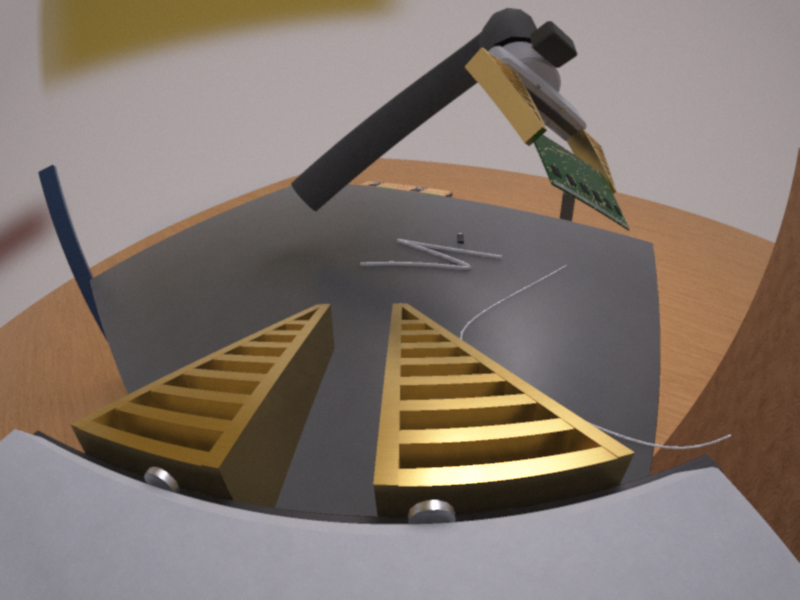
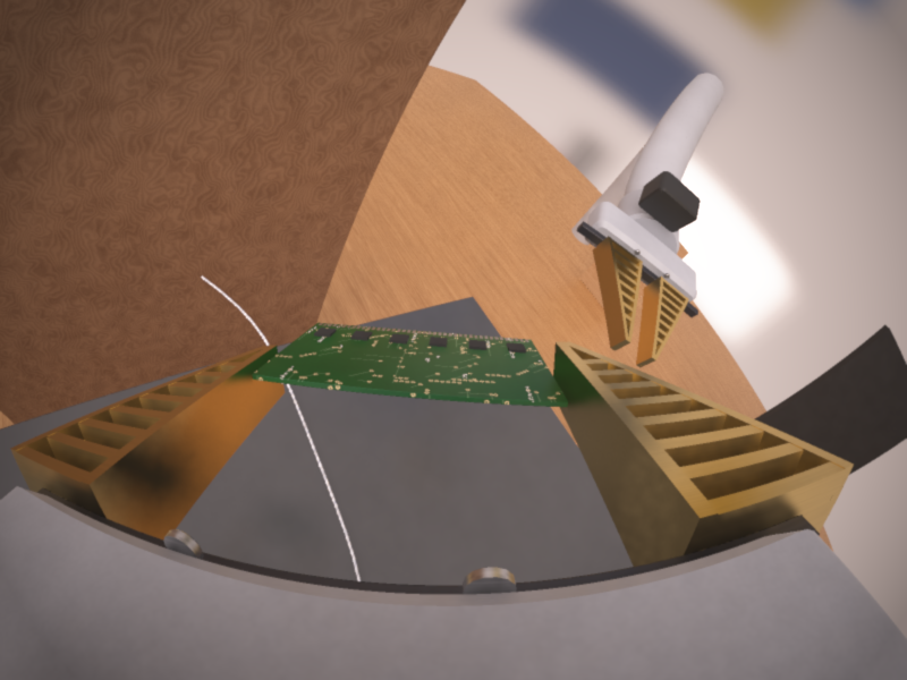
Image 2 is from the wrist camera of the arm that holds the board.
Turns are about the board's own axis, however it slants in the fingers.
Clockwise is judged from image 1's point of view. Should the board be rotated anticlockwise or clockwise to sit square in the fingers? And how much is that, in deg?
5.6 degrees clockwise
